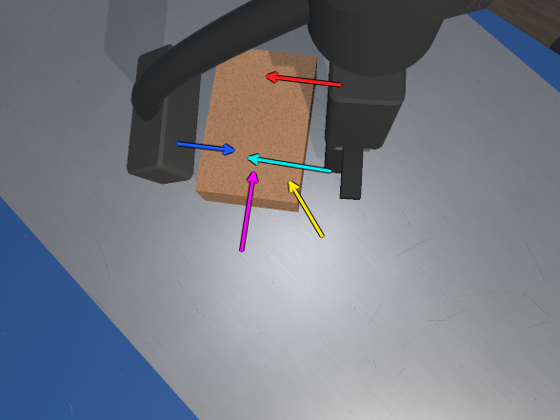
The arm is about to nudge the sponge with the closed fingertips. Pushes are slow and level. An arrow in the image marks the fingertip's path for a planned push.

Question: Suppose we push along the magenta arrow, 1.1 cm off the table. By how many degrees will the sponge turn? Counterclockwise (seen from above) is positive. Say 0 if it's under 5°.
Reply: 0
